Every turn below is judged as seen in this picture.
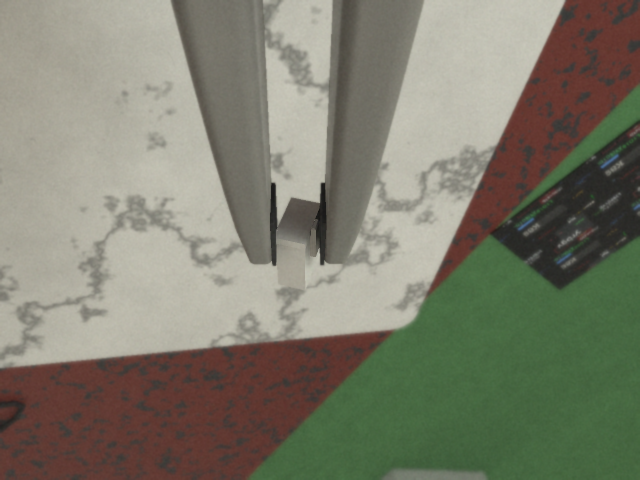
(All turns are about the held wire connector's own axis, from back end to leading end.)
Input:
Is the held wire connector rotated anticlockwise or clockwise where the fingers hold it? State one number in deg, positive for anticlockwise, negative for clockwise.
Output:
-17

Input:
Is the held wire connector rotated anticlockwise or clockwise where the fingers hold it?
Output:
clockwise
